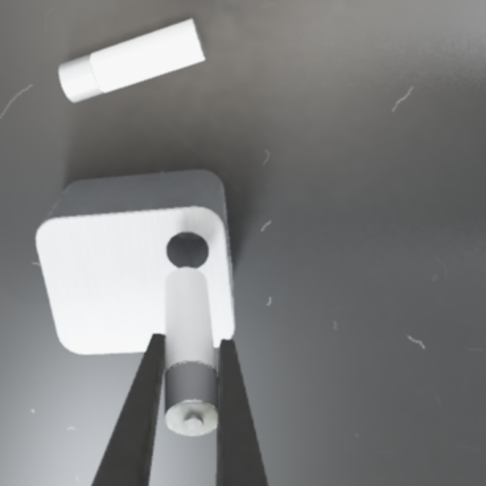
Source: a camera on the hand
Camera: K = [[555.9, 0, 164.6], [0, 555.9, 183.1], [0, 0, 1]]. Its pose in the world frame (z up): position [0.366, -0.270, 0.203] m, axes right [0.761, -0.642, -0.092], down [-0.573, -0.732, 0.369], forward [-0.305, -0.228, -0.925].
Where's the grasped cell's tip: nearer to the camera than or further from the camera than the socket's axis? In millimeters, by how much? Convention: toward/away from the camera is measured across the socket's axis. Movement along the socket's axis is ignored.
Further, 6.1 mm
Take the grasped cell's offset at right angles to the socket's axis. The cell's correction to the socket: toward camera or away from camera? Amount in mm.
Toward camera, 6.1 mm.
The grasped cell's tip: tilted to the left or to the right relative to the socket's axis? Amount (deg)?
Left, 6 degrees
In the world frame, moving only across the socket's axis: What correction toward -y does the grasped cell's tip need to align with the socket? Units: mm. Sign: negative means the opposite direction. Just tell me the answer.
-4.8
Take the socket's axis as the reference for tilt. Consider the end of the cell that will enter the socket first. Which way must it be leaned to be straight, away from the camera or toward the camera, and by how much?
Away from the camera, 10°
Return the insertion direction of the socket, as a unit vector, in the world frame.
[0.00, 0.00, -1.00]
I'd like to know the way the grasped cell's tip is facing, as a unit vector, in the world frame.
[0.04, 0.20, -0.98]
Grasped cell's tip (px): (185, 283)
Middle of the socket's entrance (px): (187, 251)
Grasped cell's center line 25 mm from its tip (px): (188, 342)
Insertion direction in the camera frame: [0.09, -0.37, 0.92]
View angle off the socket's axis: 29 degrees
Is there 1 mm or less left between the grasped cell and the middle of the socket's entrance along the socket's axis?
No
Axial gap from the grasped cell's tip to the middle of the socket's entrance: 10.6 mm
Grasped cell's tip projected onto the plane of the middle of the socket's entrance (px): (187, 267)
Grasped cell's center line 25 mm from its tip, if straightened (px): (180, 330)
